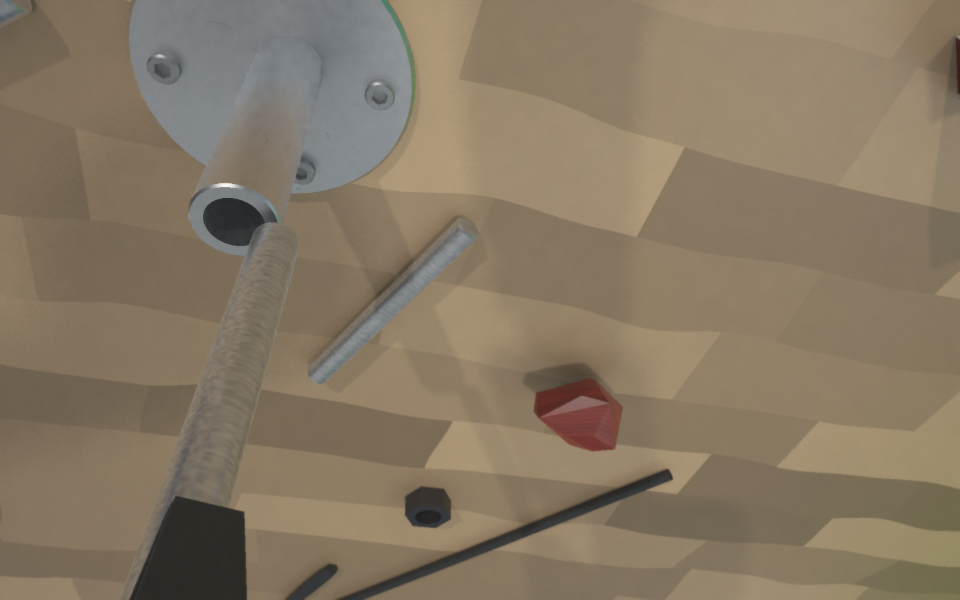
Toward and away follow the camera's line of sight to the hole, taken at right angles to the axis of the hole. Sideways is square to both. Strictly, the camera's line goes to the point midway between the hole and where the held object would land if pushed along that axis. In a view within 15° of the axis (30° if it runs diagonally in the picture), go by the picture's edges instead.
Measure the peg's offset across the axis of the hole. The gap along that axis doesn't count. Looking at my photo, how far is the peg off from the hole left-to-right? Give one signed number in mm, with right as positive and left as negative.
+7 mm
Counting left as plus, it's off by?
-7 mm
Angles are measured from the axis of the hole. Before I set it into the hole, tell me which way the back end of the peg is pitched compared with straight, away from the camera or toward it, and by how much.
Toward the camera by 2°
